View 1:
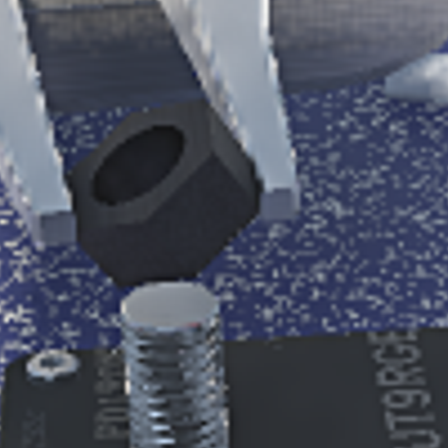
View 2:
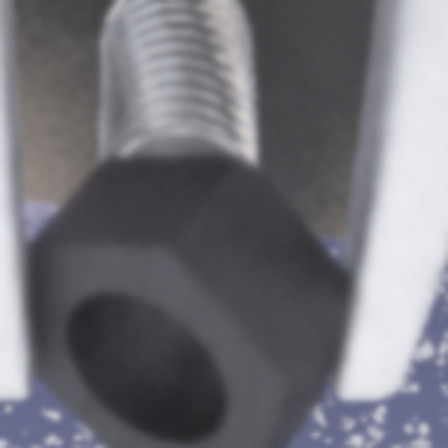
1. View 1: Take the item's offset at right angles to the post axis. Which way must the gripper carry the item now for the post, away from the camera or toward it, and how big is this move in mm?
Toward the camera, 1 mm.
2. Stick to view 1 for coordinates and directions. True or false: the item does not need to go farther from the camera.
True
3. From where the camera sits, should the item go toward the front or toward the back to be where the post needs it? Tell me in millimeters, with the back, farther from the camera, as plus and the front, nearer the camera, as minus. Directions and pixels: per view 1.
-1 mm
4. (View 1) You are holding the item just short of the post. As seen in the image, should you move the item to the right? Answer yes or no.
No
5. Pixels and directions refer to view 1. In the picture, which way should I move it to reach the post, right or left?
left
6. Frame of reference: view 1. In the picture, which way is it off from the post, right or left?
right
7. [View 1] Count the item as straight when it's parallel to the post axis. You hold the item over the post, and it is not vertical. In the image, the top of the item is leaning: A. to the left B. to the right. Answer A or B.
A
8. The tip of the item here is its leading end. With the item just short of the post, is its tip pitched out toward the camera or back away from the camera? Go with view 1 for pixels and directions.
Back away from the camera
